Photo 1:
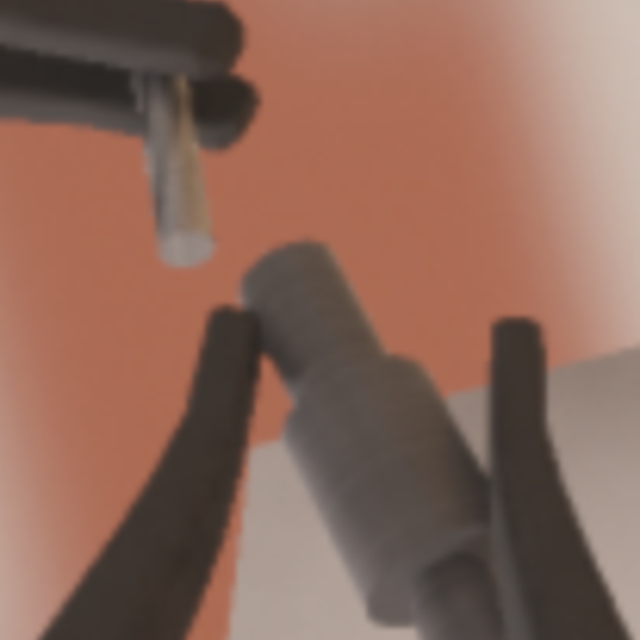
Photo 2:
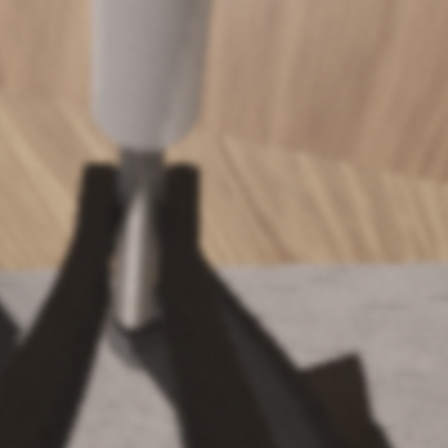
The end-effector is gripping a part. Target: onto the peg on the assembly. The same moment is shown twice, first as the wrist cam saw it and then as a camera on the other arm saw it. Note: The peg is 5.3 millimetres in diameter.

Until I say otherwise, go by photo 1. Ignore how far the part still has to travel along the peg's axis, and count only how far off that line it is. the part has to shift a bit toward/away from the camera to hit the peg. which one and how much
away, 4.7 mm

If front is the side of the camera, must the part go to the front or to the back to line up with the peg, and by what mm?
To the back, 4.7 mm.

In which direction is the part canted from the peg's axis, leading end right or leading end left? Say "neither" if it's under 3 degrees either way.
Left

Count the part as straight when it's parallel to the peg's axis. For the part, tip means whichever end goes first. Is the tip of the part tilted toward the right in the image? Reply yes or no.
no

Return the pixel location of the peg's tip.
[186, 249]

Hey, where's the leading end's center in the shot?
[285, 275]

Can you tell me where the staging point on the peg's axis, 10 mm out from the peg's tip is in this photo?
[199, 331]

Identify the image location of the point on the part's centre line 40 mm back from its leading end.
[469, 625]

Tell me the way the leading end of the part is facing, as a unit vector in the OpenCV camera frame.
[-0.43, -0.75, 0.50]

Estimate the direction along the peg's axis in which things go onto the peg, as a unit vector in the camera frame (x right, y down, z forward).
[-0.20, -0.81, 0.56]

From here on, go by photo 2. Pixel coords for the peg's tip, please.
[133, 308]

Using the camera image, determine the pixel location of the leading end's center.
[163, 280]

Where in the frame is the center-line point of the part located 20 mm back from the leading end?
[154, 309]

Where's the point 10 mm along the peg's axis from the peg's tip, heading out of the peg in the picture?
[131, 340]

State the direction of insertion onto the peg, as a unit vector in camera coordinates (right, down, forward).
[0.08, -0.49, -0.87]

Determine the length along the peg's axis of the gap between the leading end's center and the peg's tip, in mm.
8.7 mm

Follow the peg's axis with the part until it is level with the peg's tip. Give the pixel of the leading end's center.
[166, 251]

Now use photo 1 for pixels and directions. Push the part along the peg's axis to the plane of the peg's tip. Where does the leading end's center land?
[272, 203]

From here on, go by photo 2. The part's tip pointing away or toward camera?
toward

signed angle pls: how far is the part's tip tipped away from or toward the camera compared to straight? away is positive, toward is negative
-14°

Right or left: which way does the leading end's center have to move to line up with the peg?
Left

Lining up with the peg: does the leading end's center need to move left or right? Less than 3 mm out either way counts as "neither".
Left
